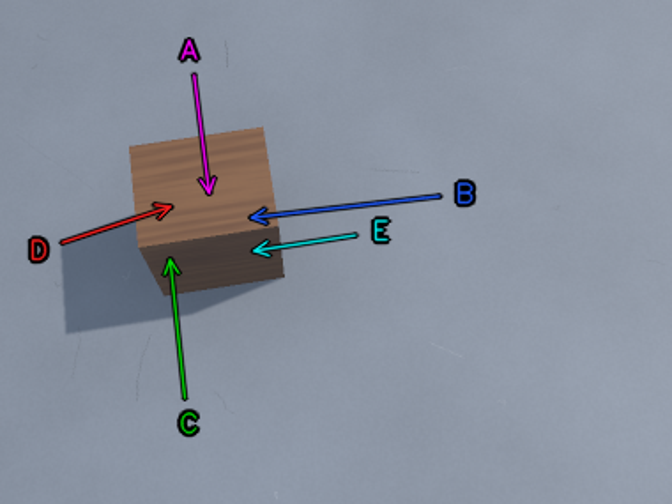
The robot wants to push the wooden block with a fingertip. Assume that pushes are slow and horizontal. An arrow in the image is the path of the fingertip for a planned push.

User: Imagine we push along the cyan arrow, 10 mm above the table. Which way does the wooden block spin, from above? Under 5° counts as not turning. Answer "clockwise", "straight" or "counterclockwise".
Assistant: clockwise

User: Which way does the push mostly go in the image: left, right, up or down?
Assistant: left
